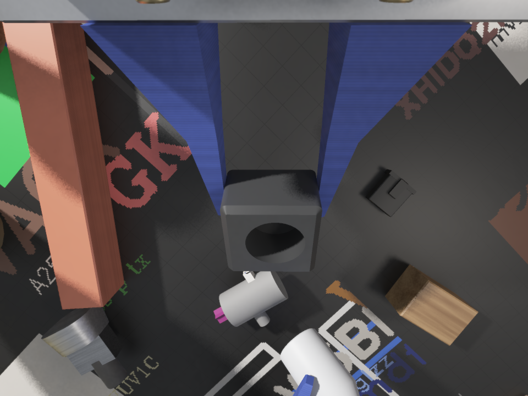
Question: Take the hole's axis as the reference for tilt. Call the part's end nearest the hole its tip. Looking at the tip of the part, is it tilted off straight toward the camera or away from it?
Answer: Toward
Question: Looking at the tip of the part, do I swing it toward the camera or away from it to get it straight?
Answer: Away
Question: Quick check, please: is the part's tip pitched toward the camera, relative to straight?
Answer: Yes
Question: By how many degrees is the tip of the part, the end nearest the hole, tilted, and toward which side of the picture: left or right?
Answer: 34° to the left
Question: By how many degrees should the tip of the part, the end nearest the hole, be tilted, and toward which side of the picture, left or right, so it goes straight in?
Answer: 34° to the right
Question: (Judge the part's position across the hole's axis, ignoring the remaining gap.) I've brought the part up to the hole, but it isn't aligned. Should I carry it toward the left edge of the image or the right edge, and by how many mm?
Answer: The left edge, 6 mm
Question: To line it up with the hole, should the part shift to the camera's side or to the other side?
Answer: the camera's side
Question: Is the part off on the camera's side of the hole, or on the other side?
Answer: the other side
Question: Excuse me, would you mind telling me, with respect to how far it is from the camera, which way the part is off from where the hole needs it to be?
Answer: Too far from the camera
